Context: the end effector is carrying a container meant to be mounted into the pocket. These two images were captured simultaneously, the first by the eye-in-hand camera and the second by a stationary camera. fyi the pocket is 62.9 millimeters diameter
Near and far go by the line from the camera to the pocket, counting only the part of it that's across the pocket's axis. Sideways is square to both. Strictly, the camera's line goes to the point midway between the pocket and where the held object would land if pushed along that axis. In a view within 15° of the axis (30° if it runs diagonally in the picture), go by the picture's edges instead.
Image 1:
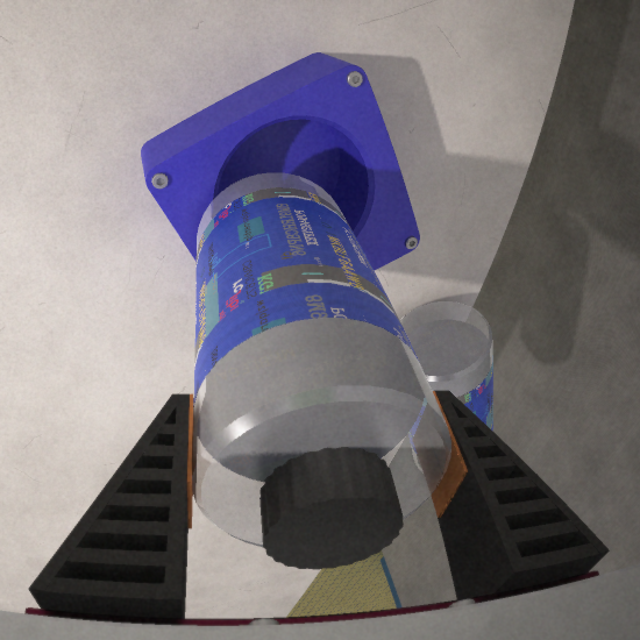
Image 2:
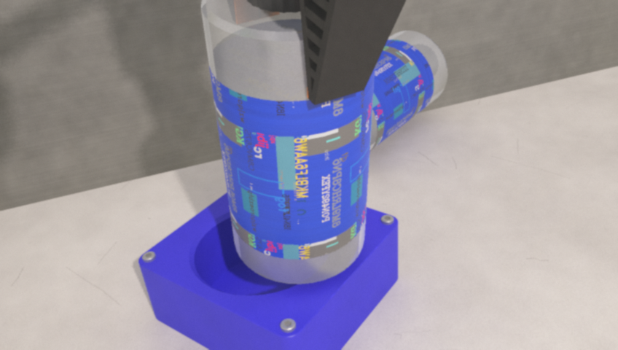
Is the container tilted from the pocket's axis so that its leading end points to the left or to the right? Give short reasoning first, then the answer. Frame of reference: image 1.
Leading end at (271, 241)
50 mm back along its center line: (290, 316)
If it were straight, that would be at (313, 316)
The difference has a component of 19.2 px to the left
At about 3.2 px/mm, that's 19.2 / 3.2 = 6.0 mm
Its rear end leans asin(6.0 / 50) = 7° that way, so its leading end points to the right
Answer: right
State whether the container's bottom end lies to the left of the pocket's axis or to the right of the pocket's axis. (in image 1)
left
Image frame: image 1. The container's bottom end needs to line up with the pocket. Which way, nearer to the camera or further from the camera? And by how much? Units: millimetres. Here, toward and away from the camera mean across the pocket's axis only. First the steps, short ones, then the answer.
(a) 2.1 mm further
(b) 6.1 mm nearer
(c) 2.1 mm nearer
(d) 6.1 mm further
Image 1: leading end at (271, 241), pocket at (297, 198)
Image 2: leading end at (299, 236), pocket at (260, 244)
Let g be the gap along the axis, d the offset away from image 1's camera, and s the offset to the right in image 1
s ≈ -18.0 mm
In image 1 it looks 6.8 mm out along the axis: 0.49 g + 0.87 d + 0.08 s = 6.8
In image 2 it looks 0.9 mm out along the axis: 0.79 g + 0.49 d + 0.38 s = 0.9
Solving: g = 6.0 mm, d = 6.1 mm
Answer: b
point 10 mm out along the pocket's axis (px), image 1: (306, 208)
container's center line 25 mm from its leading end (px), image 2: (297, 195)
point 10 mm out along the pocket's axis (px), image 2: (258, 227)
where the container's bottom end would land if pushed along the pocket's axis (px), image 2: (300, 246)
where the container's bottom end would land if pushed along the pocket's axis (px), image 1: (267, 234)
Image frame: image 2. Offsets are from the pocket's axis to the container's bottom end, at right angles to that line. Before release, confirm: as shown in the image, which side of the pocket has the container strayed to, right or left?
Right
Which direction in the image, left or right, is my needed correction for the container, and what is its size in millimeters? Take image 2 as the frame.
Left, 18.1 mm
